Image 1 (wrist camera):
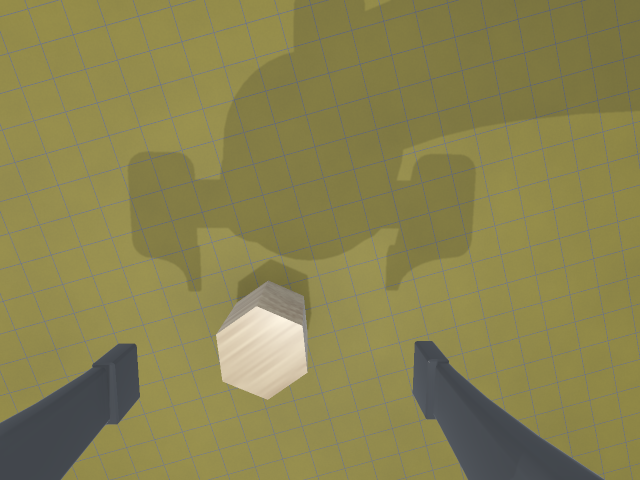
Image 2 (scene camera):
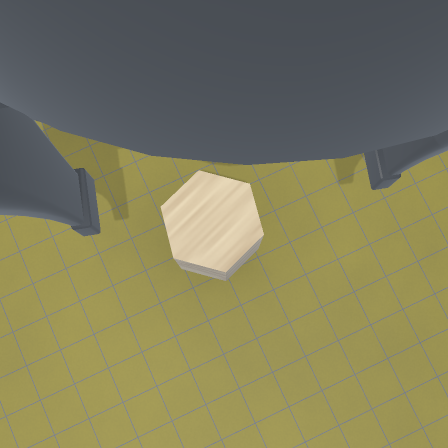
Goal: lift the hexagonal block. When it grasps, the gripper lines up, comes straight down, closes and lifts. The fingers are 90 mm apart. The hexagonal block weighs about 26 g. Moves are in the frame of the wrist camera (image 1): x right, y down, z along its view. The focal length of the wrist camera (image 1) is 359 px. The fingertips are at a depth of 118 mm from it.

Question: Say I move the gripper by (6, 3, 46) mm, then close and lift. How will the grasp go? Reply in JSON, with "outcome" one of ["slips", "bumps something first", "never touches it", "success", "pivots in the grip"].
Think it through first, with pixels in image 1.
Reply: Open fingertips: (203, 341) and (399, 339)
Their height above the table: 22 mm
Way in: clear.
The fingers overlap it by 20 mm from their tips.
Width at the pads: 33 mm
Once gripped, the pads press on it head-on.
Weight: about 26 g
Center of mass: (267, 333), 3 mm horizontally from the middle of where it's gripped
The pads can hold that.
Answer: {"outcome": "success"}
